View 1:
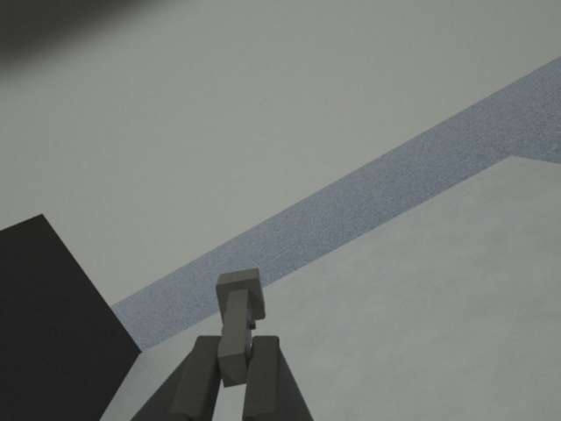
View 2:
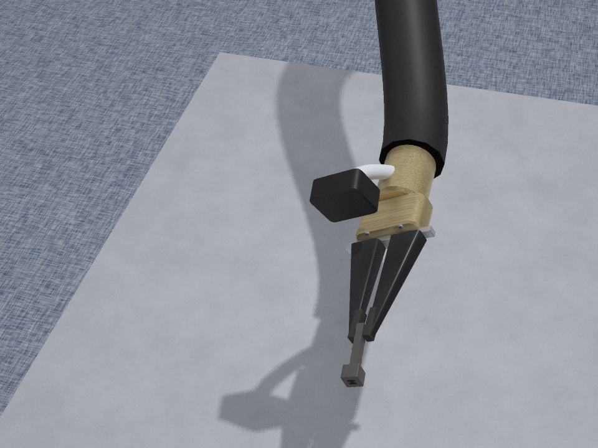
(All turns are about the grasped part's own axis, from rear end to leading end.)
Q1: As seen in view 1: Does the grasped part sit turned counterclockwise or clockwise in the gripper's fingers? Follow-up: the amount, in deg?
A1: Counterclockwise, 9°
